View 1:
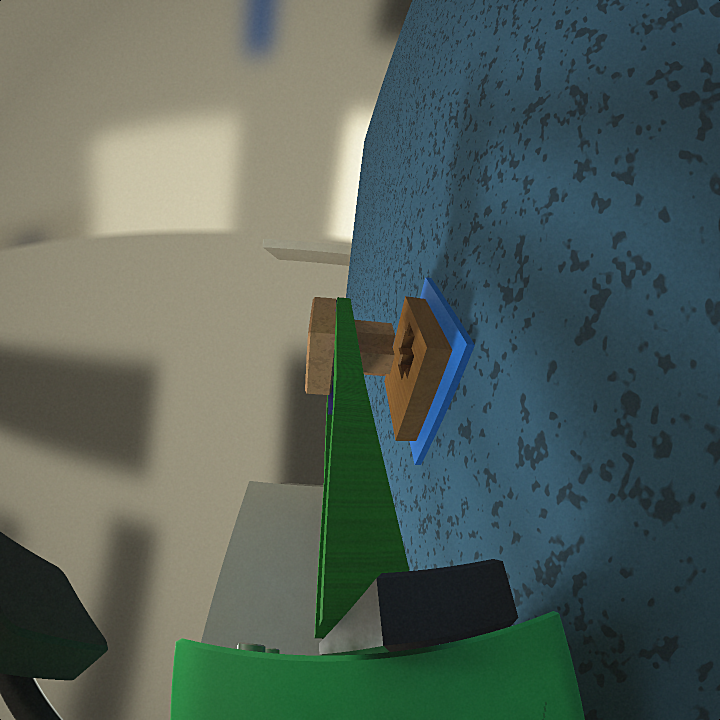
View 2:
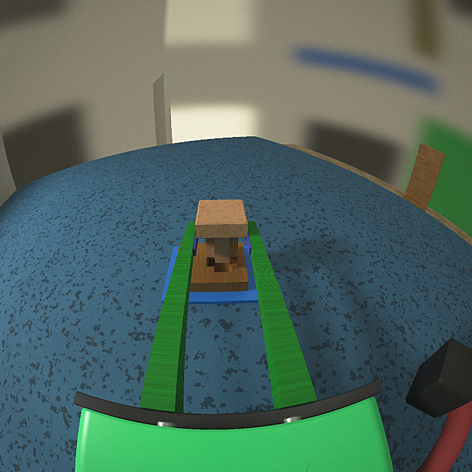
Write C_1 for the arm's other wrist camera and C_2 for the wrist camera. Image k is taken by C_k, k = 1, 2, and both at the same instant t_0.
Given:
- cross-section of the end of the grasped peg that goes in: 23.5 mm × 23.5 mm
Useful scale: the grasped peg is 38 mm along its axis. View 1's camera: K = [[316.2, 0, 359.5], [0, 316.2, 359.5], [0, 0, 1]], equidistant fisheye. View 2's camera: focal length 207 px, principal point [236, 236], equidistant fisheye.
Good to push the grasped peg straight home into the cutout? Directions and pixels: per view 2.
Yes. It's lined up and straight, so push it straight in.
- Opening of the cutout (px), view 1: [405, 351]
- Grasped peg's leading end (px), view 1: [388, 350]
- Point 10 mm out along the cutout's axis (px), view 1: [385, 349]
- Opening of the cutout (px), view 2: [222, 260]
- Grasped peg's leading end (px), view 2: [222, 252]
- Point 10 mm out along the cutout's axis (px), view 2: [222, 251]
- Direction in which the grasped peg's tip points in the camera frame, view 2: [-0.03, 0.80, 0.59]
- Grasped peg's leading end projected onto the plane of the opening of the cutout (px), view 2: [222, 260]
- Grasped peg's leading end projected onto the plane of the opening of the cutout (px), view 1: [405, 351]
